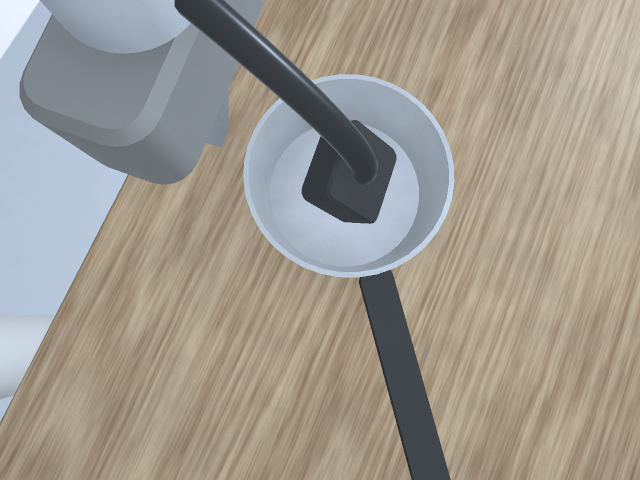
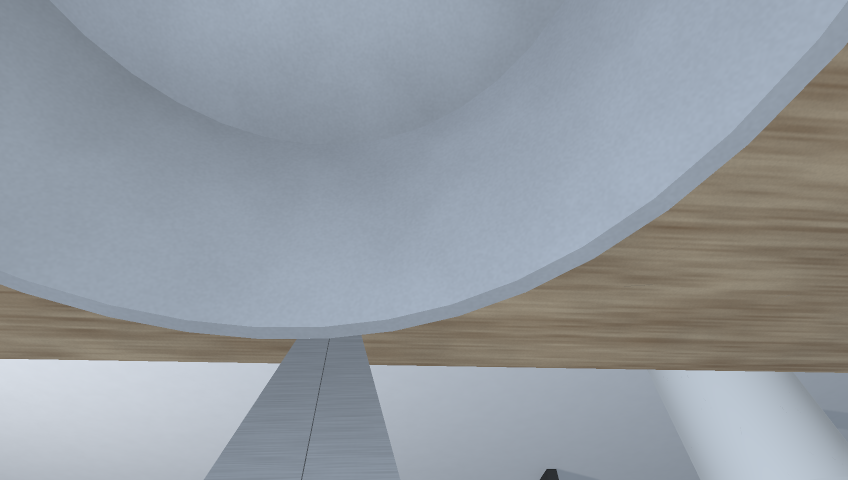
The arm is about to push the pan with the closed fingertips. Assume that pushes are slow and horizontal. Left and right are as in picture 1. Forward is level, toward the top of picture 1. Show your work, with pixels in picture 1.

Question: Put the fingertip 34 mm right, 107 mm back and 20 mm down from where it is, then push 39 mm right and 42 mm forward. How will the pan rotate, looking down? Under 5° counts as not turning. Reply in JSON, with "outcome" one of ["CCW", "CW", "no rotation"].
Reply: Center of mass: (349, 198)
Path: (267, 284) to (319, 229)
Looking along the push, its line passes 1 mm left of the center of mass.
That leaves almost no lever to turn it.
Answer: {"outcome": "no rotation"}
